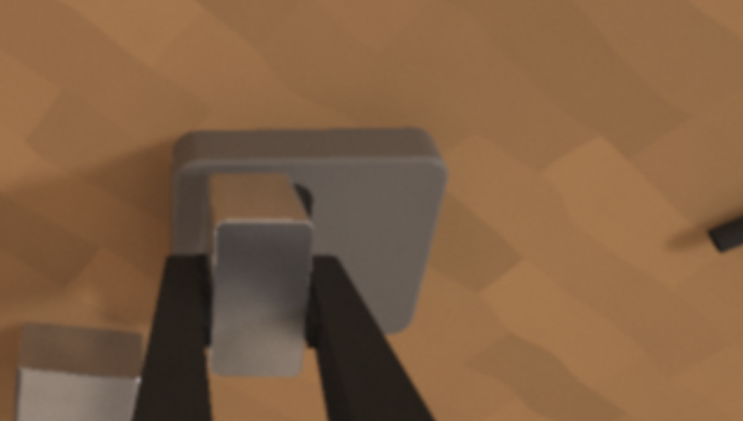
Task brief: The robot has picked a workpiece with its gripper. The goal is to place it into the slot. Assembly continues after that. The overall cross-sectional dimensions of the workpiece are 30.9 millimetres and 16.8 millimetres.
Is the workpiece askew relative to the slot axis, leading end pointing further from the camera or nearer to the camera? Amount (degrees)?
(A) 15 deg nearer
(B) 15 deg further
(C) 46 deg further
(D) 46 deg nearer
B
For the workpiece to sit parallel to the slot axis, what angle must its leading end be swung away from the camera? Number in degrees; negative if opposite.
-15
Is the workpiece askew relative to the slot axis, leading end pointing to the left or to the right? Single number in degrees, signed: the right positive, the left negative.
-3
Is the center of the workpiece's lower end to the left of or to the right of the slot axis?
left
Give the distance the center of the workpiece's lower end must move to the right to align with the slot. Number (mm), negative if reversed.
1.5
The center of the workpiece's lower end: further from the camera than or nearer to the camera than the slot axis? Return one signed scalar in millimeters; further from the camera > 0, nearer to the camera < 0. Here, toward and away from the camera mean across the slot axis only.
-10.8
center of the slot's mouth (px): [253, 253]
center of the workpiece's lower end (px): [244, 245]
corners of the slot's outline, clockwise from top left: [203, 184], [315, 183], [297, 314], [198, 315]
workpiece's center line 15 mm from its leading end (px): [253, 276]
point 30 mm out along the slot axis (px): [269, 351]
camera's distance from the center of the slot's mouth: 19.5 cm
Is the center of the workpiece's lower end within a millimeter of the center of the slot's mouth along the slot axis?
no
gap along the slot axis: 10.1 mm
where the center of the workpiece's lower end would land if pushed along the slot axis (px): [240, 215]
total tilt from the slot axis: 15 deg
